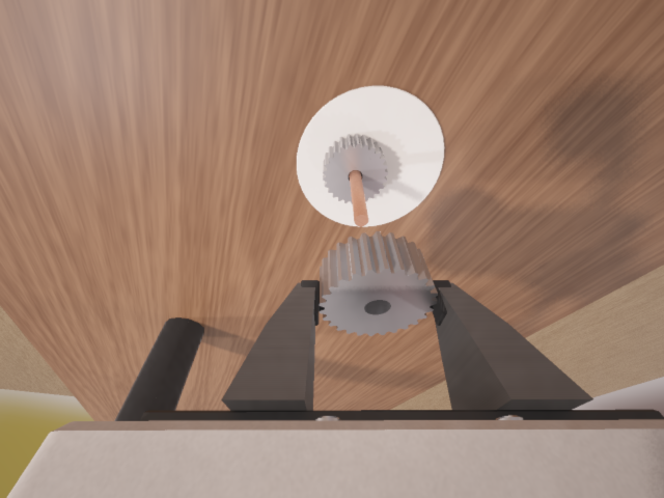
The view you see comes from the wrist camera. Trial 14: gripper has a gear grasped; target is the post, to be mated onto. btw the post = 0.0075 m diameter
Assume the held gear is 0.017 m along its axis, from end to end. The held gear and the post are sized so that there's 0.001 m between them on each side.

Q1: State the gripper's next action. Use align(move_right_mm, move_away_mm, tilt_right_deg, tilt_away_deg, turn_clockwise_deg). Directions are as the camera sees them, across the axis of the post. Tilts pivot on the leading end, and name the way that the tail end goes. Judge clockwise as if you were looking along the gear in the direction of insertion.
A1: align(-1.0, 1.5, -1, -1, 0)

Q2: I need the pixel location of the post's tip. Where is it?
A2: (361, 220)

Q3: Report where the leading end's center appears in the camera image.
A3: (371, 271)

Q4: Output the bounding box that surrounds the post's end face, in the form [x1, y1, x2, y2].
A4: [354, 214, 368, 226]

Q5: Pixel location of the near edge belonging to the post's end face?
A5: (360, 214)

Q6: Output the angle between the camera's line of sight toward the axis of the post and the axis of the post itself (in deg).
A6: 38

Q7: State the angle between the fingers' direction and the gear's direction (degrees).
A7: 1

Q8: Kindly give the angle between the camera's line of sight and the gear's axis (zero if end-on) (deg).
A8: 50

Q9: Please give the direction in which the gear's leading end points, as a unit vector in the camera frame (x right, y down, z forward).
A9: [-0.03, -0.69, 0.72]

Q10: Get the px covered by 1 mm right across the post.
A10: 2.0

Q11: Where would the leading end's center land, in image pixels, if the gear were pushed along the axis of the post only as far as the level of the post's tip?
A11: (363, 218)
